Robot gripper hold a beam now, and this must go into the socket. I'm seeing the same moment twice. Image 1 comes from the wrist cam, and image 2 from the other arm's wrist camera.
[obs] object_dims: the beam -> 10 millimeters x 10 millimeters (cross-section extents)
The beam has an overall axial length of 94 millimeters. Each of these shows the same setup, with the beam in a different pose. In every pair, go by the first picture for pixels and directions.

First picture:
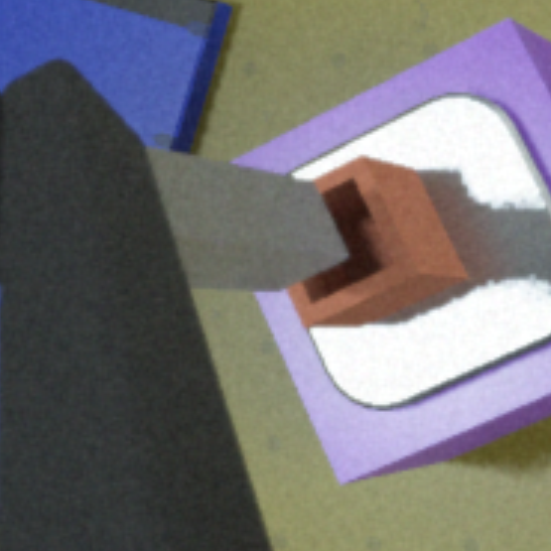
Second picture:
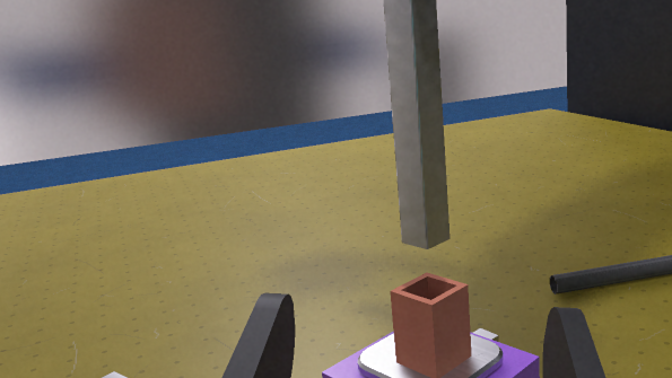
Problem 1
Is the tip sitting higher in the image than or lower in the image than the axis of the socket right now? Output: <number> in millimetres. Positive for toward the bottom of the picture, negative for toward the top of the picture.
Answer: 0
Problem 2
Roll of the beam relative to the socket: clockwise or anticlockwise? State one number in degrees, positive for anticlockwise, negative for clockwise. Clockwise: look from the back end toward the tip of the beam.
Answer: 0.0
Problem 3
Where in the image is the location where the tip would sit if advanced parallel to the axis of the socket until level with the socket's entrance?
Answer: (332, 240)

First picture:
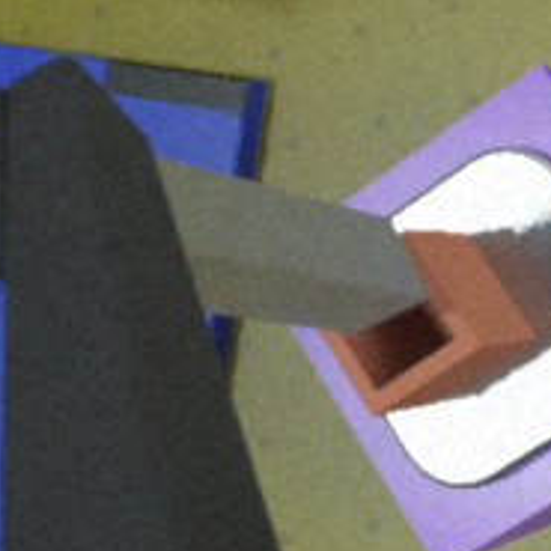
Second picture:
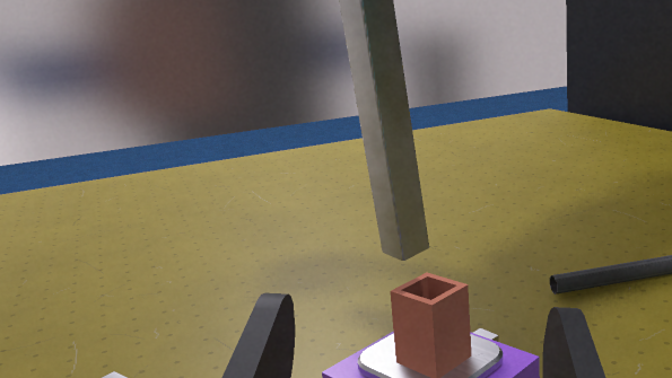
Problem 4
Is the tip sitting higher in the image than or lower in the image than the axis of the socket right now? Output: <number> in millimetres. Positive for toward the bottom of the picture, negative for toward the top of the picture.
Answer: -5
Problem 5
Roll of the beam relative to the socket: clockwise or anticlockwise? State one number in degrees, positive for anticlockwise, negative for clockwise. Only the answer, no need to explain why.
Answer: -7.9
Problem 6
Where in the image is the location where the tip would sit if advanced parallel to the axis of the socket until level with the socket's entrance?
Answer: (406, 275)
